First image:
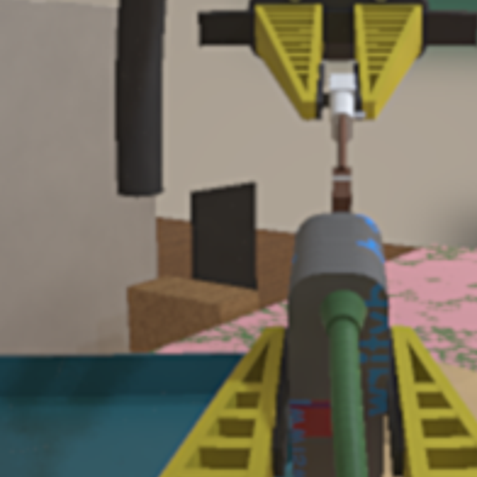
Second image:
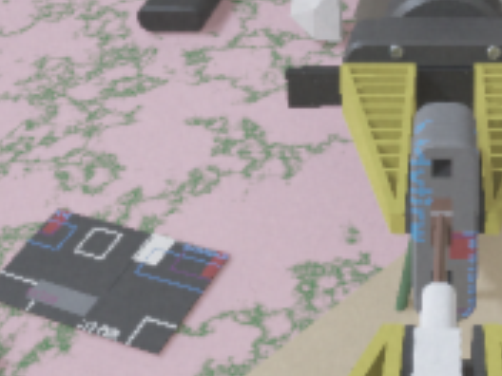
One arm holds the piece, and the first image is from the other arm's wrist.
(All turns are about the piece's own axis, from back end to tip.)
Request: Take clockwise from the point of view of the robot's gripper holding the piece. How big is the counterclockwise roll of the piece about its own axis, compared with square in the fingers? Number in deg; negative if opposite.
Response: 0
